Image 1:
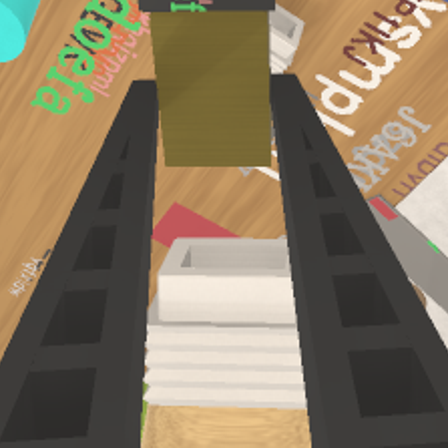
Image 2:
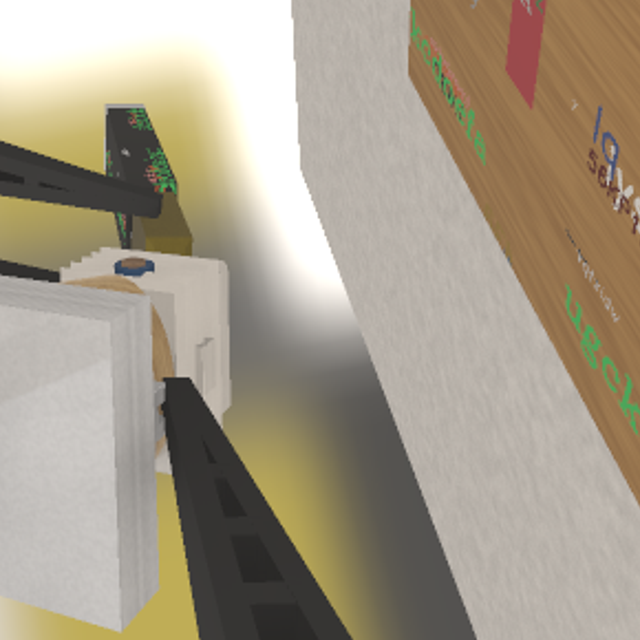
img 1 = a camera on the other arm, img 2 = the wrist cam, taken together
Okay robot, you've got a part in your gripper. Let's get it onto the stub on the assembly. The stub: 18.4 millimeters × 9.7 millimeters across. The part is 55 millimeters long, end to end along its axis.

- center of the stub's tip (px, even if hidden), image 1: (220, 151)
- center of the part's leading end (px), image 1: (235, 256)
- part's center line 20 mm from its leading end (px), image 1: (238, 359)
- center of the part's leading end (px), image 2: (181, 328)
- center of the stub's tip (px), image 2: (168, 282)
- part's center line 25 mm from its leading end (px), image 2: (114, 378)
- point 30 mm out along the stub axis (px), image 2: (186, 341)
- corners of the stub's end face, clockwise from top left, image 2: (154, 247), (185, 248), (182, 316), (152, 317)
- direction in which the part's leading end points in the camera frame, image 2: [0.48, -0.14, 0.87]
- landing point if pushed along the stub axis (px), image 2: (165, 274)
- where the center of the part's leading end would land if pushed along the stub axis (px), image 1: (230, 155)
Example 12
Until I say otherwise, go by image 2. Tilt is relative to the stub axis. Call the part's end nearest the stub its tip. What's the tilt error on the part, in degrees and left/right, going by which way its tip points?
30° right
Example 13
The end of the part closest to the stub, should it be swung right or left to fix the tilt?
It should be swung left.
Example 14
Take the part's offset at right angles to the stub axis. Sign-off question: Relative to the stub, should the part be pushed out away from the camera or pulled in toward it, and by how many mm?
Out away from the camera, 2.0 mm
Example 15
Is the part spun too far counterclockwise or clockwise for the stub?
Counterclockwise
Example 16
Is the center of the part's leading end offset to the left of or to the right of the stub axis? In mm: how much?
0.2 mm left
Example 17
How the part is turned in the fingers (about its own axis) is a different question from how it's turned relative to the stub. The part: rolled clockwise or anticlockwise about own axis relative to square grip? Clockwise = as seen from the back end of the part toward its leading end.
anticlockwise
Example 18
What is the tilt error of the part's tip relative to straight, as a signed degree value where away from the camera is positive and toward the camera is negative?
+12°
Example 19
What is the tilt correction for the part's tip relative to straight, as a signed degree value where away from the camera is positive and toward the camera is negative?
-12°
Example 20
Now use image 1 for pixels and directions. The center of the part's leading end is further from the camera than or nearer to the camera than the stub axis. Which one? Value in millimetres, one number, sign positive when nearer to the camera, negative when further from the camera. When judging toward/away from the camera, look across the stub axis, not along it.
+1.0
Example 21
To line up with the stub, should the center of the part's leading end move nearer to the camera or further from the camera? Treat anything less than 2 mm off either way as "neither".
neither
